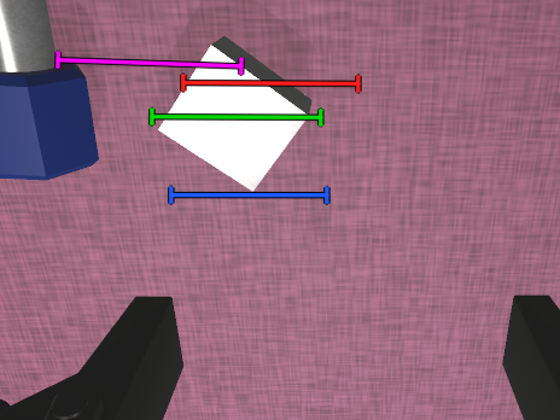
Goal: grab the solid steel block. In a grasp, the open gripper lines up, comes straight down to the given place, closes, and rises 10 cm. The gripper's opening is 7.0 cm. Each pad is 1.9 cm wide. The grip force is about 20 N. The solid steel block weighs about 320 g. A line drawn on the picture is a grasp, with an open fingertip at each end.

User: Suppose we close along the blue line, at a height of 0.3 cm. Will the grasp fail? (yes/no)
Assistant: yes
